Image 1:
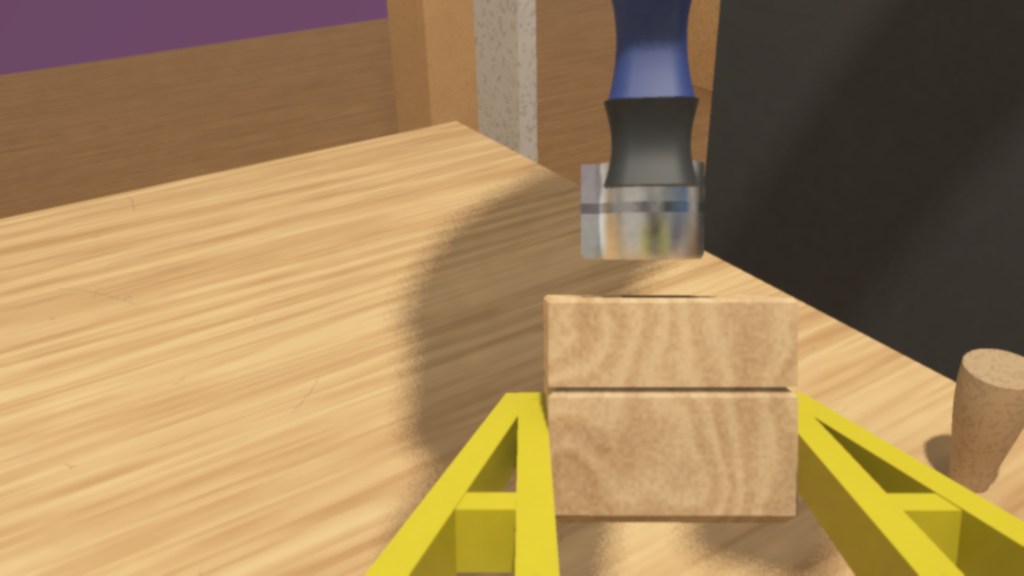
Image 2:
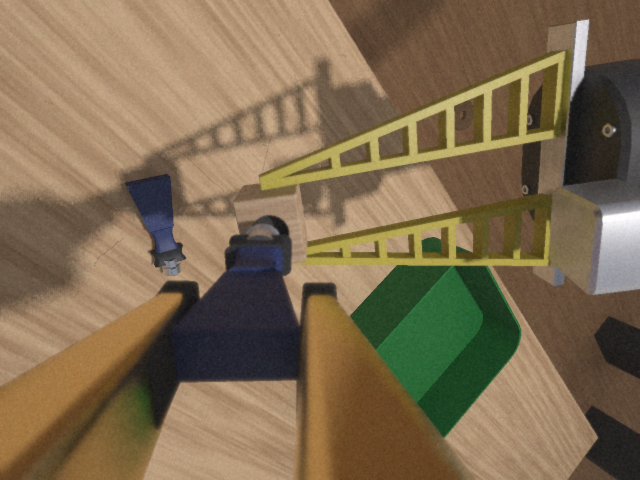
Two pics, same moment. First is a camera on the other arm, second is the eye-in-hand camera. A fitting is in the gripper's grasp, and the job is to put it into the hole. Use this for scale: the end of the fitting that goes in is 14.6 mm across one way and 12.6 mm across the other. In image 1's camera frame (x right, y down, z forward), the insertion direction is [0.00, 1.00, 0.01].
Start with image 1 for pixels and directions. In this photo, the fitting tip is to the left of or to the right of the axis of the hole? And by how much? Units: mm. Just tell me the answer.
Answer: Left, 0.7 mm
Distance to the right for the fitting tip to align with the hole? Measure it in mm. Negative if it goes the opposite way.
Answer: 0.7
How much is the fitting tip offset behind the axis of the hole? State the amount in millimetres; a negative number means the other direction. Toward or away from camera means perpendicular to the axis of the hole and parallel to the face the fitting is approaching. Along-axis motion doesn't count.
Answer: 2.1
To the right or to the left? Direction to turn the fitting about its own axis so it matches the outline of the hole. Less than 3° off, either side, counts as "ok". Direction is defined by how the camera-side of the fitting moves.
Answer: Right
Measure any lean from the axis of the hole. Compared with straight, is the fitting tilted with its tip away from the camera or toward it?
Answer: It's tilted with its tip away from the camera.
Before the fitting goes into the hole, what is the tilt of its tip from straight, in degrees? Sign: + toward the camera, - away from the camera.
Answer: -2°
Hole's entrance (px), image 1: (656, 296)
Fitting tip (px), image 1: (650, 258)
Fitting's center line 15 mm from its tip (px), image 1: (651, 133)
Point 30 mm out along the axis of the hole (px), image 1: (656, 42)
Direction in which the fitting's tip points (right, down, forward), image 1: [0.01, 1.00, 0.05]
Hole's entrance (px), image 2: (270, 233)
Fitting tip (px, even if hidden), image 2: (262, 239)
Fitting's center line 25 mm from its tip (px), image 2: (256, 271)
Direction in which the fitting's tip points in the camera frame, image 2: [-0.05, -0.37, 0.93]
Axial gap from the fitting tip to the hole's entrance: 4.5 mm
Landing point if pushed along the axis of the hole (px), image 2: (264, 235)
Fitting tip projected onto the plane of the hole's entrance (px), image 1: (650, 296)
